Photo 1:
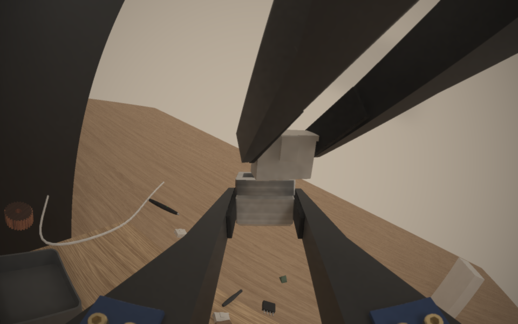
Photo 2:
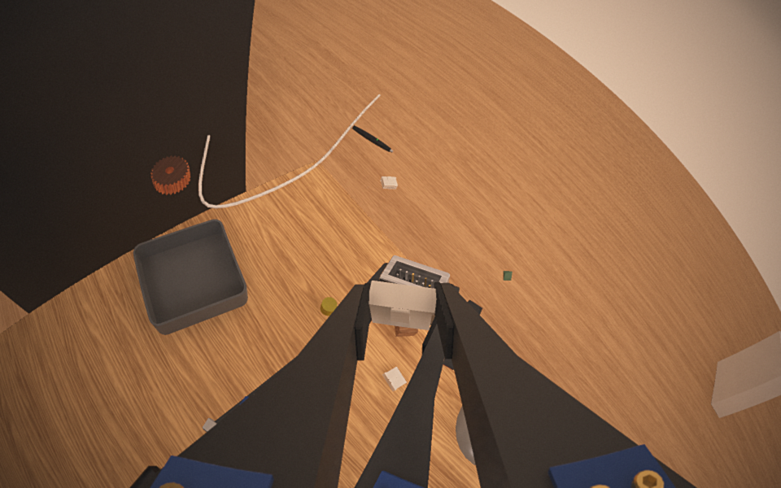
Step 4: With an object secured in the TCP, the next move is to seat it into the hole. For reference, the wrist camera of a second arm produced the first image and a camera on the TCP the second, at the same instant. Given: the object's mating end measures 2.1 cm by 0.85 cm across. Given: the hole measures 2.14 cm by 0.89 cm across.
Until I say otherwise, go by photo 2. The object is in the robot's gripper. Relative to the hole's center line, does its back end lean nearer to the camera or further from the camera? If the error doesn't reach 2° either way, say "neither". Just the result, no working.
Nearer

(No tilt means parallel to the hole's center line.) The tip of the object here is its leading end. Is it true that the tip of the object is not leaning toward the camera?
Yes

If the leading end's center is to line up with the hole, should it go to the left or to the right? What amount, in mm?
Right, 4.6 mm

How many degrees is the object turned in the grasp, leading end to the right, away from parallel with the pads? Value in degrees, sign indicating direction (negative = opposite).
0

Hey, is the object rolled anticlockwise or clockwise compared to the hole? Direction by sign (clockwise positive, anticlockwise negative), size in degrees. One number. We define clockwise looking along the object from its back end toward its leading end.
-16

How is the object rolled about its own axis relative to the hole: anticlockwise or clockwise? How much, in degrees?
Anticlockwise, 16°

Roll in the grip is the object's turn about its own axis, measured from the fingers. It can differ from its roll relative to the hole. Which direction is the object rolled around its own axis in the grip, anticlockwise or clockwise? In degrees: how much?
Clockwise, 10°

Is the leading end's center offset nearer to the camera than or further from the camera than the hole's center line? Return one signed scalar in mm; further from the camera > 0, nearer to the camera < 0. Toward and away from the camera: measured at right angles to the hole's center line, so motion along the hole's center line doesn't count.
-25.0

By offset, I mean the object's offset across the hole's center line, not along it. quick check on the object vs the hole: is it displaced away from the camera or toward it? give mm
toward the camera, 25.0 mm
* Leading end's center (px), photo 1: (280, 175)
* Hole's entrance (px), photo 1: (265, 175)
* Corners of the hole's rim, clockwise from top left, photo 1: (243, 173), (286, 173), (288, 177), (242, 177)
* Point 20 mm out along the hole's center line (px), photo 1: (265, 133)
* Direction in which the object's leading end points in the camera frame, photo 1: [-0.07, 0.94, 0.32]
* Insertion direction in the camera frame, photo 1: [-0.01, 0.98, 0.18]
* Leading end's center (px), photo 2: (402, 316)
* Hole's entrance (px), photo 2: (415, 275)
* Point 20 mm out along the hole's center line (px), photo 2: (416, 242)
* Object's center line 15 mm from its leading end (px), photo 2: (402, 298)
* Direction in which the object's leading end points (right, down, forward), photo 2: [0.03, 0.58, 0.81]
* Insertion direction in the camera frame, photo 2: [0.02, 0.70, 0.71]
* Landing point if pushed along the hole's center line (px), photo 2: (402, 324)
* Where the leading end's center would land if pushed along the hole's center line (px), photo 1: (280, 191)

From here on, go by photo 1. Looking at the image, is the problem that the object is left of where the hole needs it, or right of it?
It's right of it.

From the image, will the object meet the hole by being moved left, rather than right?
Yes
